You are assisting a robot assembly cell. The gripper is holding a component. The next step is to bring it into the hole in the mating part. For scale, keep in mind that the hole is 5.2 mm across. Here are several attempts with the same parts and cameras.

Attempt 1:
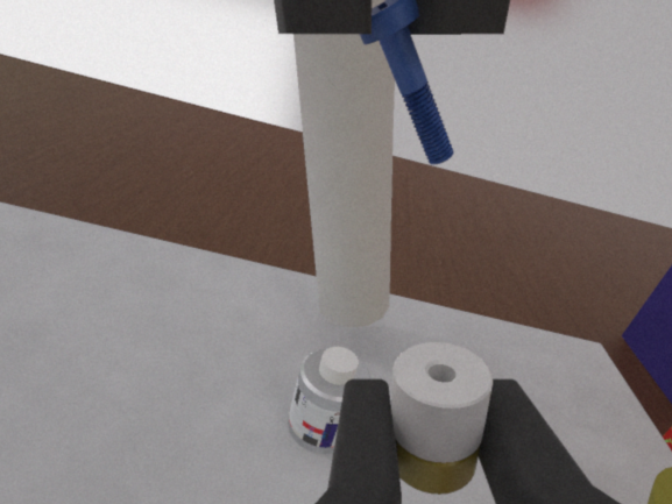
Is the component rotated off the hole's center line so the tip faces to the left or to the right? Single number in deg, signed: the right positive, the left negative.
24
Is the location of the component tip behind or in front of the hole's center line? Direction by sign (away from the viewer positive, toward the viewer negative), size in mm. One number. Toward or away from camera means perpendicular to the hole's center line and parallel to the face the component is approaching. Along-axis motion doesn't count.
0.0

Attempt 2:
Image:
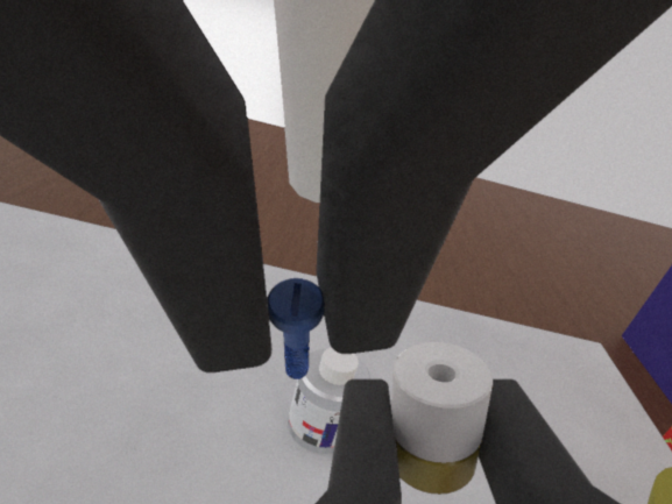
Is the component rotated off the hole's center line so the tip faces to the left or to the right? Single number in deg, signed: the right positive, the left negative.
-7
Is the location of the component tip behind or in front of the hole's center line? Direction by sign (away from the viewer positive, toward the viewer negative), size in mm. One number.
-7.2

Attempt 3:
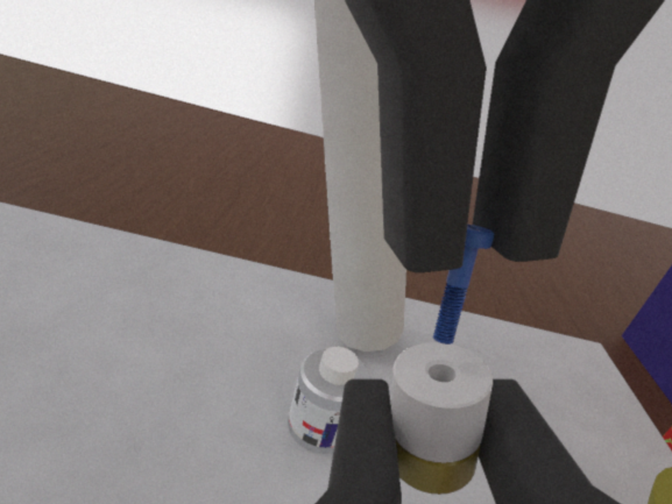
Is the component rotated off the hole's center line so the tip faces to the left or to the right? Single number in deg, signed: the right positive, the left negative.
-7
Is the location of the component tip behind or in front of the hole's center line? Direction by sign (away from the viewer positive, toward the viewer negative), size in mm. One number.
1.2

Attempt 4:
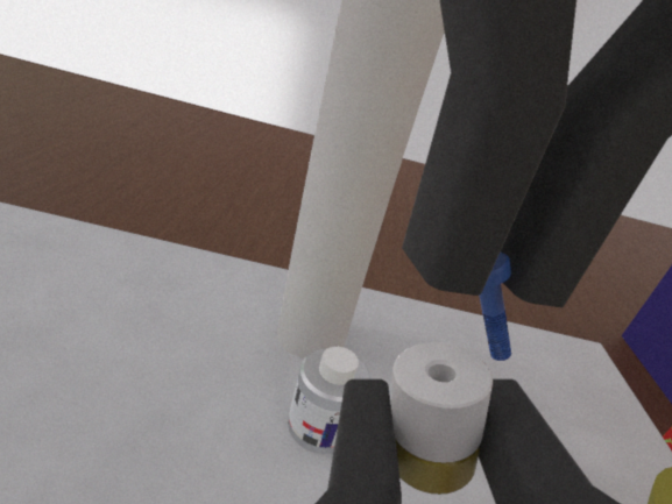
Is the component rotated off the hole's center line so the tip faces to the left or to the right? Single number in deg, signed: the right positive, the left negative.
15
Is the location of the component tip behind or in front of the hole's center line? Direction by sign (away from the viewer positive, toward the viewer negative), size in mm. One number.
6.1

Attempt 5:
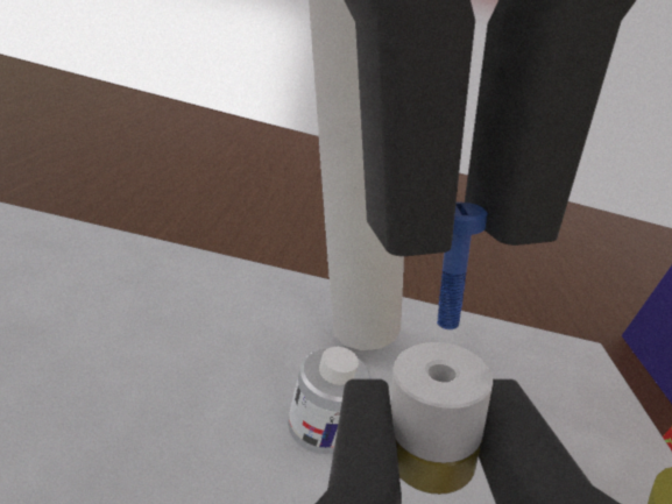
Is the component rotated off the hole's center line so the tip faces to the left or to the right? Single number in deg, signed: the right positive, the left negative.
0
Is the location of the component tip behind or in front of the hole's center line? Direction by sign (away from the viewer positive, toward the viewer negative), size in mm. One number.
0.0

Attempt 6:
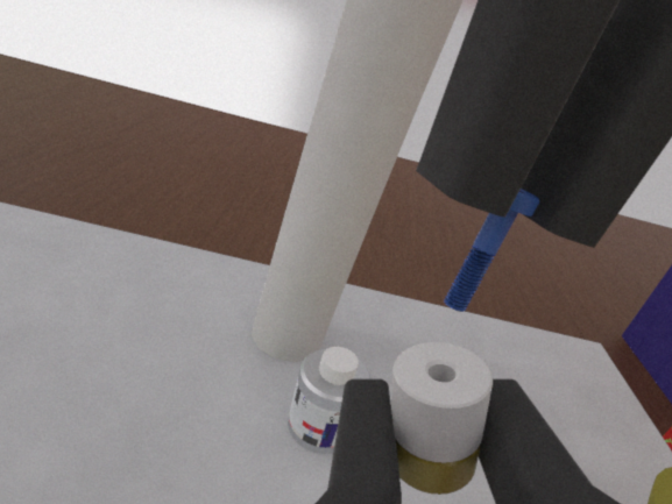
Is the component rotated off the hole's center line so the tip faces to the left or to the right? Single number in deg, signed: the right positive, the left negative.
-19
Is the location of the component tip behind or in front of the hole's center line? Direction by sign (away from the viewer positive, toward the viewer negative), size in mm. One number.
-1.2

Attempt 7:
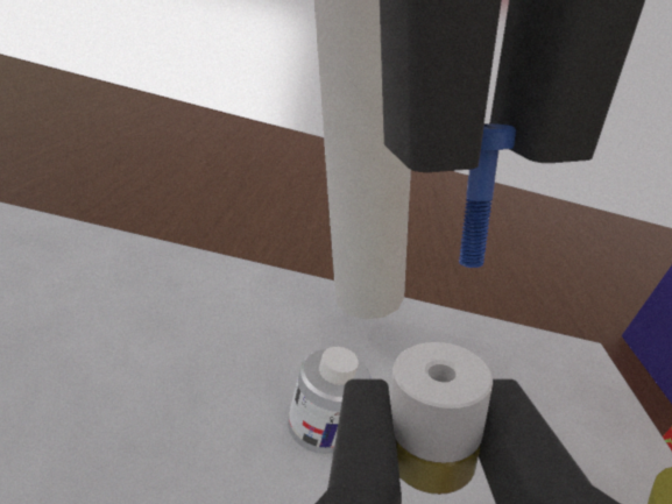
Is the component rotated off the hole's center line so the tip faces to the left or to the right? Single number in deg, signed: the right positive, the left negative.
1
